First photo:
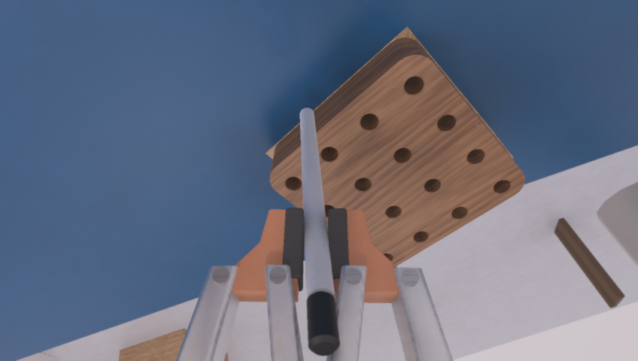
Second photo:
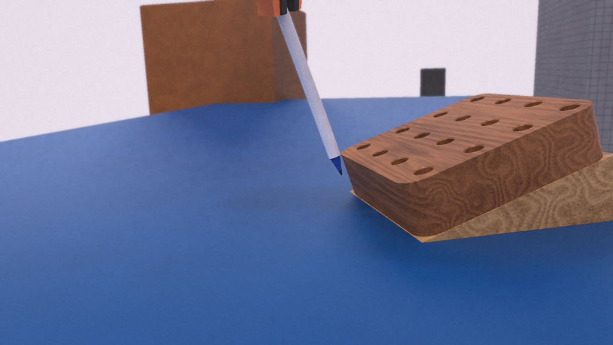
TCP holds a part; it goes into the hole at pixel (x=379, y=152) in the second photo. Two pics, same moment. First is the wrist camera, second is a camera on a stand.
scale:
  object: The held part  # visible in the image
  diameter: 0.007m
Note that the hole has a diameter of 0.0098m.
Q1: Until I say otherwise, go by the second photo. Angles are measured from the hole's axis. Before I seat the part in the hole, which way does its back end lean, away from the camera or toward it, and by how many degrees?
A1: Away from the camera, by 4.1 degrees.

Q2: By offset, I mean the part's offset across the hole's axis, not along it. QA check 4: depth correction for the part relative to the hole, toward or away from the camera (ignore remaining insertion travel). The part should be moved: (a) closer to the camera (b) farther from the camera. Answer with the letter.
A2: b

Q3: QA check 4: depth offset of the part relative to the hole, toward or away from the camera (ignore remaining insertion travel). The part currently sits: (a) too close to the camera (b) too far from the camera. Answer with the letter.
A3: a

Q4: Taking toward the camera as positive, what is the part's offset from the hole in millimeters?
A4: 24.3 mm

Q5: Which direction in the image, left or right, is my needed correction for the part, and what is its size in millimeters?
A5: Right, 25.3 mm

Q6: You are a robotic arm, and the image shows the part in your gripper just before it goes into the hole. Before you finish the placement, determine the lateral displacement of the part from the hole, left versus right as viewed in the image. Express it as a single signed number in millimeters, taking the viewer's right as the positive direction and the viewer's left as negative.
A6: -25.3 mm

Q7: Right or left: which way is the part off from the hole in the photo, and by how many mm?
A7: Left, 25.3 mm
